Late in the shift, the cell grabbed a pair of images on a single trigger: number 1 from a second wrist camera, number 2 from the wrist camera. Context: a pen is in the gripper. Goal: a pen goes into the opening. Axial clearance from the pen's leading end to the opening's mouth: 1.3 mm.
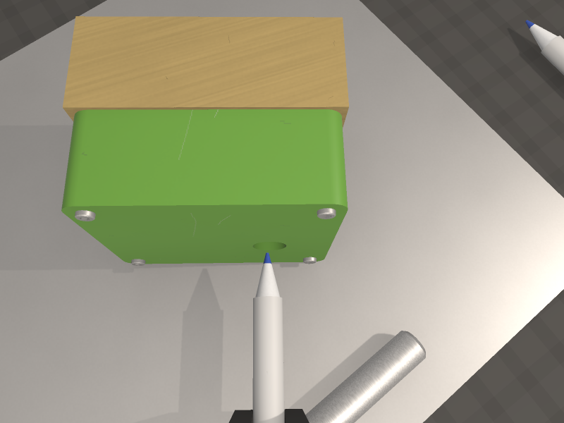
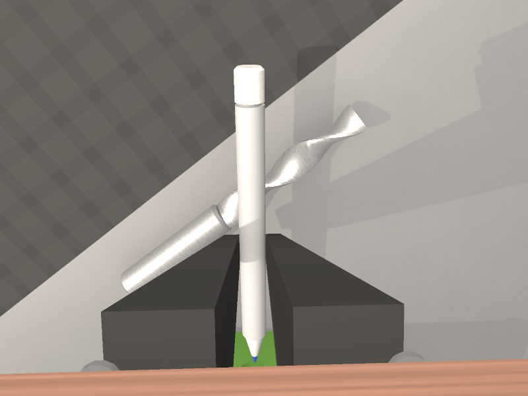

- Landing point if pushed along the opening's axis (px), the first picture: (267, 249)
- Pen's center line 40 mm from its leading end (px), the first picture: (268, 379)
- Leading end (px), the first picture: (267, 253)
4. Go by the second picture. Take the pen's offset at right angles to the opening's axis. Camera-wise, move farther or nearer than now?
Nearer
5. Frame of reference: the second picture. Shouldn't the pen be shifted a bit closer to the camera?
Yes
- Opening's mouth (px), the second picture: (253, 371)
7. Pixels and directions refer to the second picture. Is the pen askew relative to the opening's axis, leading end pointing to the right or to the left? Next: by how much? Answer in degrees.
0°
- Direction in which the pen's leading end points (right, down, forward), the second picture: [0.01, 0.91, 0.41]
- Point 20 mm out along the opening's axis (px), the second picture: (252, 332)
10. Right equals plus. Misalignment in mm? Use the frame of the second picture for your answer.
0.8 mm
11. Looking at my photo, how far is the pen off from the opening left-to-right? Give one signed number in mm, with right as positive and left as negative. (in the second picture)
+0.8 mm
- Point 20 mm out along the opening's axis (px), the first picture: (270, 308)
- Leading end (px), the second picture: (254, 361)
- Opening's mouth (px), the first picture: (269, 246)
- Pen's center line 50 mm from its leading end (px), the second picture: (252, 256)
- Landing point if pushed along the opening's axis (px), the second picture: (254, 363)
